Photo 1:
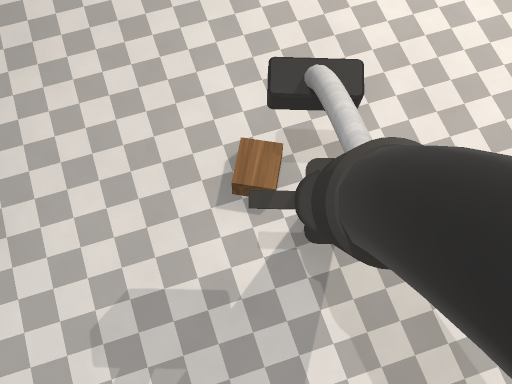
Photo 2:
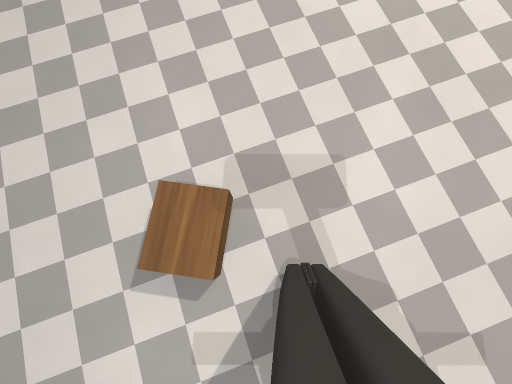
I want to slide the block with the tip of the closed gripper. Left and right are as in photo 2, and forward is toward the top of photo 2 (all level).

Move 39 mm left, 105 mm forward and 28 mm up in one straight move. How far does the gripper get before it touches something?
All the way
